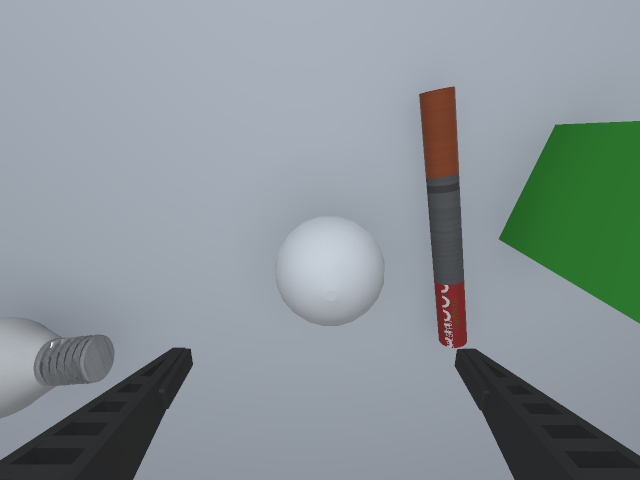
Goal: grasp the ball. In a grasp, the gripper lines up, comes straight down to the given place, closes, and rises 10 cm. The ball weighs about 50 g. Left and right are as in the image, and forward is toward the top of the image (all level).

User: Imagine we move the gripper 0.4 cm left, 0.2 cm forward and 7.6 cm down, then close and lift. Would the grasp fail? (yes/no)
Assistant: no
